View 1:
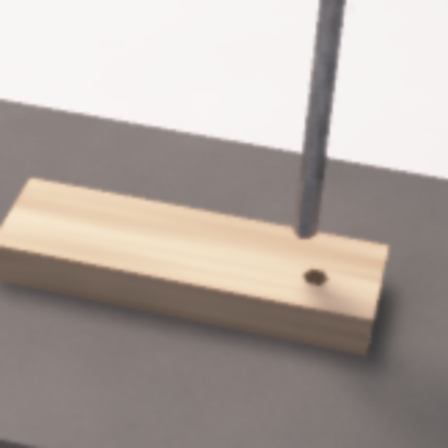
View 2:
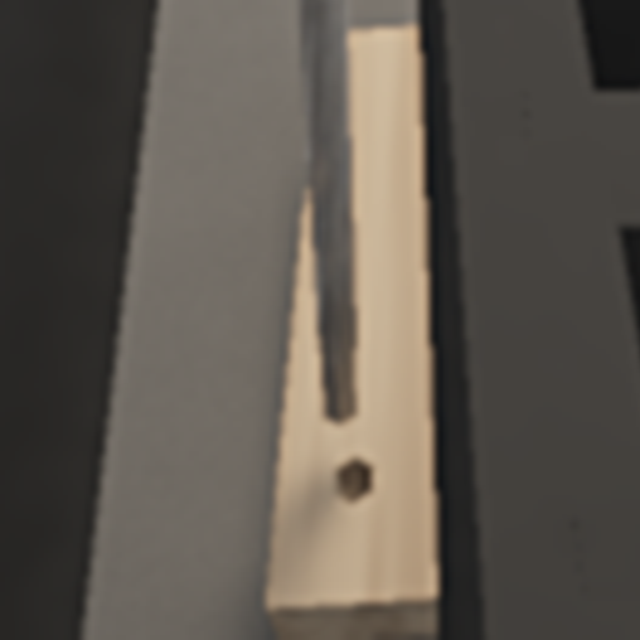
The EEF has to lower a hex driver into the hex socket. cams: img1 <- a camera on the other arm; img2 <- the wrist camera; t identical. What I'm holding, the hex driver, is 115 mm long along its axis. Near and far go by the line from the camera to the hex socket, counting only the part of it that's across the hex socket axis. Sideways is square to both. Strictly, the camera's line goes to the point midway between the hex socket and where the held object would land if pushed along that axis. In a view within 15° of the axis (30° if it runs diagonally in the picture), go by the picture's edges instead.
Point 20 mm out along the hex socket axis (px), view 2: x=316, y=362
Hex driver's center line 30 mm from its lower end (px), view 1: x=327, y=43
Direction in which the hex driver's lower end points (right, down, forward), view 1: [-0.05, 0.86, 0.51]
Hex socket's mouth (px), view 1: x=315, y=277
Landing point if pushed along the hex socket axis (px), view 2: x=353, y=451
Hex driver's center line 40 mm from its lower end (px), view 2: x=328, y=118
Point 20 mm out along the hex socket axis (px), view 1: x=330, y=168
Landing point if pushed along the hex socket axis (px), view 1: x=299, y=274
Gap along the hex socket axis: 7.7 mm
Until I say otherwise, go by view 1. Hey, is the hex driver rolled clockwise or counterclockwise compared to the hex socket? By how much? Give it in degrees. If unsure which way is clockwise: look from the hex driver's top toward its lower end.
Unclear from this view: probably between 8° clockwise and 21° counterclockwise. A closer look or another angle would help.
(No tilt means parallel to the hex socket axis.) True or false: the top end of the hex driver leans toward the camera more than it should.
False
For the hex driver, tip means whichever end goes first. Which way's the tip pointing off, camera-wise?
Toward the camera.
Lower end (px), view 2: x=340, y=407
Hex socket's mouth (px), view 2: x=354, y=480
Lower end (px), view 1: x=304, y=234
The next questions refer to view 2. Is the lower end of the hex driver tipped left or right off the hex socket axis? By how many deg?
Left, 8°
